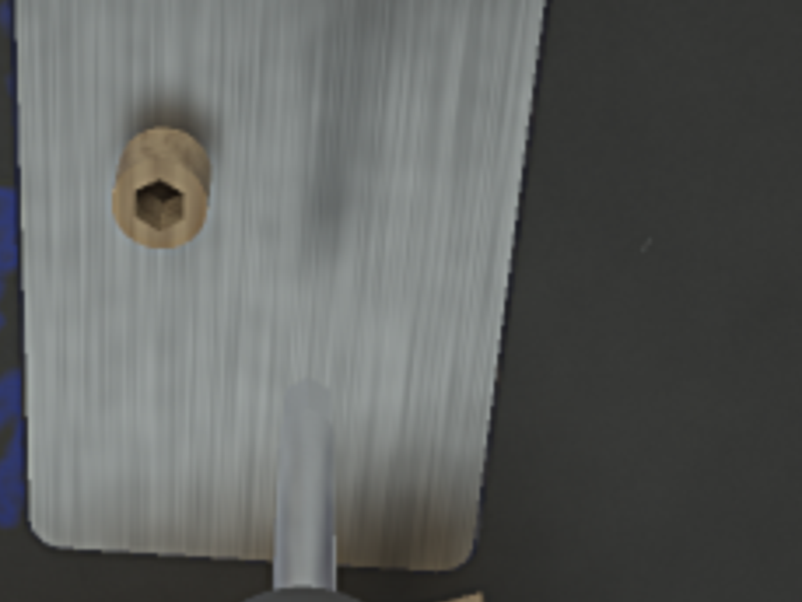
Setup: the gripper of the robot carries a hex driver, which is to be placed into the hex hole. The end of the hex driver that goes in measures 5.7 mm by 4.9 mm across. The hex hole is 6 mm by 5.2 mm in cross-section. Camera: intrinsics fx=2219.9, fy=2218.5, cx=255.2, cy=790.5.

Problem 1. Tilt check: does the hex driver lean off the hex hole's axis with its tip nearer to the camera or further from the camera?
further
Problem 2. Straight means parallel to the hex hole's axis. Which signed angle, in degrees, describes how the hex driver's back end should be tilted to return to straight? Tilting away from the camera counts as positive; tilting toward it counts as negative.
+10°
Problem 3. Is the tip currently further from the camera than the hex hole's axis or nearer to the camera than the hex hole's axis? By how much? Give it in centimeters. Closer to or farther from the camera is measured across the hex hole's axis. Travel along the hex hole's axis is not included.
1.53 cm further
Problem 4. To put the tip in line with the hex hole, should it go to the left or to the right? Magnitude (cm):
1.80 cm left
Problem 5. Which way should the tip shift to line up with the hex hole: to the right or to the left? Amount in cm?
1.80 cm left
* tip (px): x=307, y=400
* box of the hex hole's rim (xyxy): [134, 180, 184, 229]
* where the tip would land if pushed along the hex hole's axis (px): x=310, y=351
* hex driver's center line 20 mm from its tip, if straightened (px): x=301, y=505
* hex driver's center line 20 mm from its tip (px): x=306, y=473
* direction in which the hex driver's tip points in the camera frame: [0.03, -0.51, 0.86]
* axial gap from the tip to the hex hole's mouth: 1.05 cm
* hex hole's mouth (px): x=159, y=205
